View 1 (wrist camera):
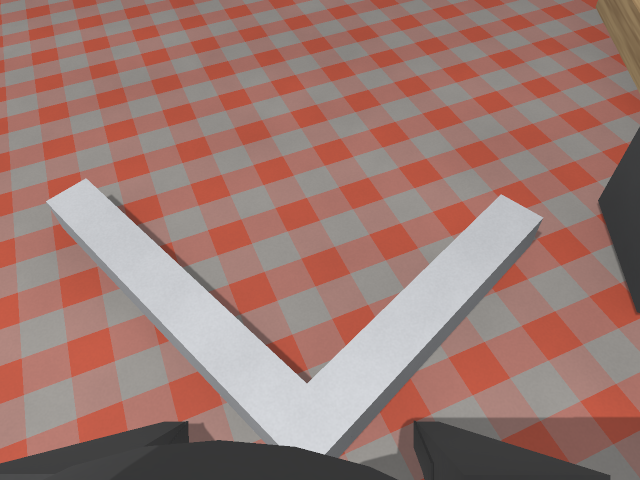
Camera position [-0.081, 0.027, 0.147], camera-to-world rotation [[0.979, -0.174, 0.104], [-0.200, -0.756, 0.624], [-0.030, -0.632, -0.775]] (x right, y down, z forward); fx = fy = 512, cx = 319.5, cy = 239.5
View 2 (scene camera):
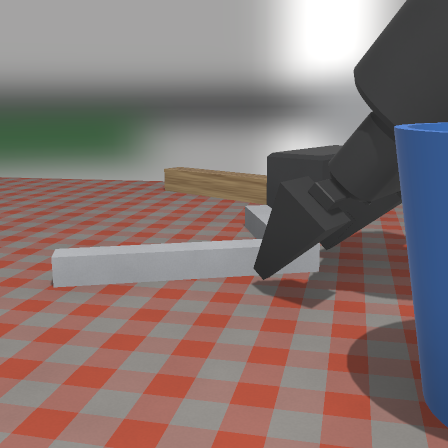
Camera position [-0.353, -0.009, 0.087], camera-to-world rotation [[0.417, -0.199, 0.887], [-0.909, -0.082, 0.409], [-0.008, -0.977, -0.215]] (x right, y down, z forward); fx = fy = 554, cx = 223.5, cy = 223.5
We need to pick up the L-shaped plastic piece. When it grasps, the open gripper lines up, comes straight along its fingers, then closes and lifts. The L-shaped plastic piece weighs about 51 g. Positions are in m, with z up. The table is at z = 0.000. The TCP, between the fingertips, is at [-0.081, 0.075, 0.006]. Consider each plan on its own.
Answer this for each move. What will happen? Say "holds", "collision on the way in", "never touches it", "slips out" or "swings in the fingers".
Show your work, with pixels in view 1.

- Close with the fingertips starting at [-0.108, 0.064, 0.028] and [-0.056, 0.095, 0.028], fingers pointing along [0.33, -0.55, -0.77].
Open fingertips: [181, 477] and [373, 311]
Their height above the table: 0.028 m
Way in: clear.
Between the pads: nothing. They close 0.013 m short of it.
Answer: never touches it

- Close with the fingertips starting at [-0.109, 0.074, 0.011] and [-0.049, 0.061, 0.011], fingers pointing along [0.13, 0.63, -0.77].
Open fingertips: [191, 452] and [430, 452]
Their height above the table: 0.011 m
Way in: clear.
The fingers overlap it by 0.006 m from their tips.
They meet a corner or a slope.
That's too steep for friction to hold.
Answer: slips out
